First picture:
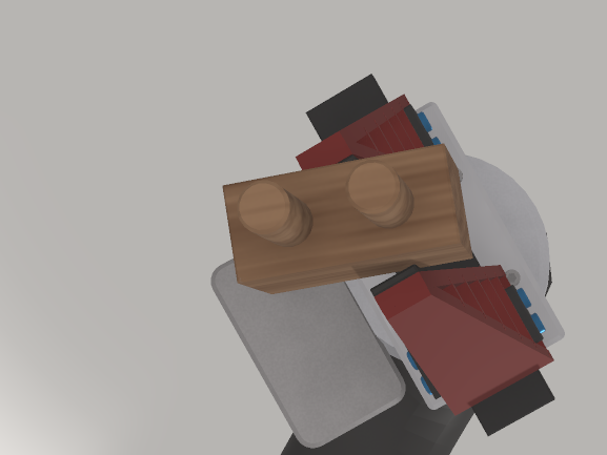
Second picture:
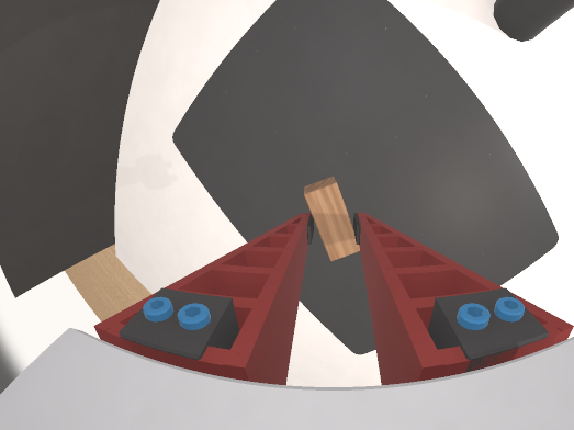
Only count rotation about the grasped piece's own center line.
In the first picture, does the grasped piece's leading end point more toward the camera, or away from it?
Toward

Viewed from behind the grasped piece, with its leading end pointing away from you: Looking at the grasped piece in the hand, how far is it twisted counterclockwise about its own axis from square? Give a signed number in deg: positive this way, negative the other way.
20
